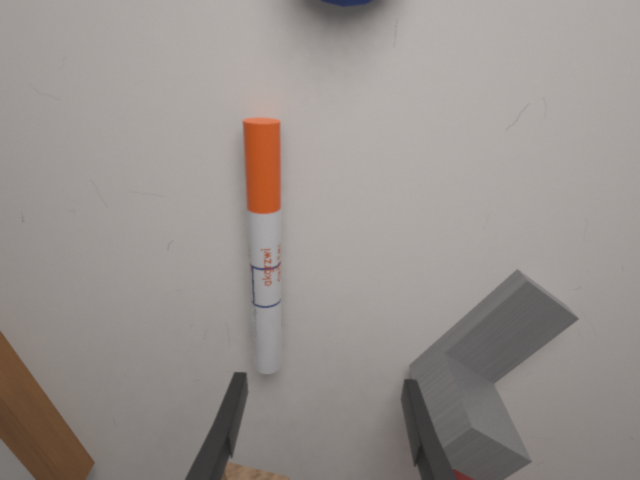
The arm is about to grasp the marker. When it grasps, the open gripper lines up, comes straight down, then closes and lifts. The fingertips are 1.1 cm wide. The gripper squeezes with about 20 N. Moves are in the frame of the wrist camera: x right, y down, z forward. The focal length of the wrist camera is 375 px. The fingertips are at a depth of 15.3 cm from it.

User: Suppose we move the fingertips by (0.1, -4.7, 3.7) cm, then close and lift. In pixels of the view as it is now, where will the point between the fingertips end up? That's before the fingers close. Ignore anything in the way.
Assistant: (325, 265)

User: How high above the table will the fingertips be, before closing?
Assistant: 1.0 cm

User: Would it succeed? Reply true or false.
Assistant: false
